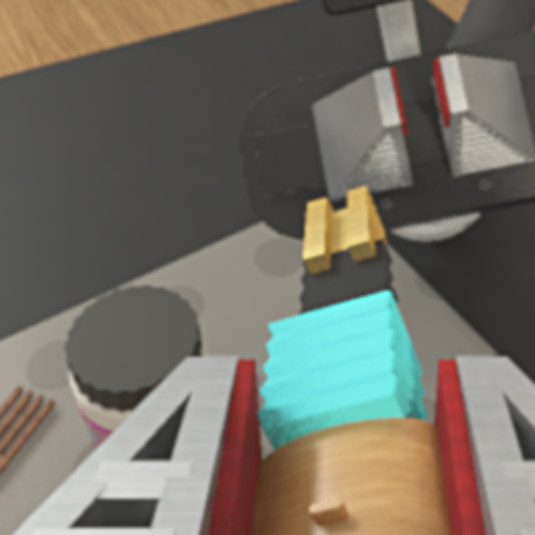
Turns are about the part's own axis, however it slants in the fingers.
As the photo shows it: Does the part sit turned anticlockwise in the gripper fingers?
yes
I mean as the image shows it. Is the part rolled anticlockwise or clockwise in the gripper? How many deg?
19.1 degrees anticlockwise
